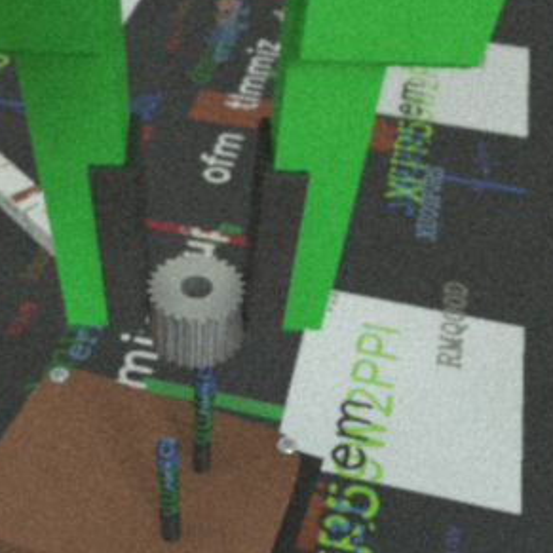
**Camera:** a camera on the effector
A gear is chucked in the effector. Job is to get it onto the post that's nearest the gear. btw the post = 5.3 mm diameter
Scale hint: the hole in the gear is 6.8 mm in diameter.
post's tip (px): [205, 366]
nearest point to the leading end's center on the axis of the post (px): [206, 335]
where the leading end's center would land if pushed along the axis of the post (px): [194, 365]
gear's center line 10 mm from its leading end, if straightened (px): [196, 298]
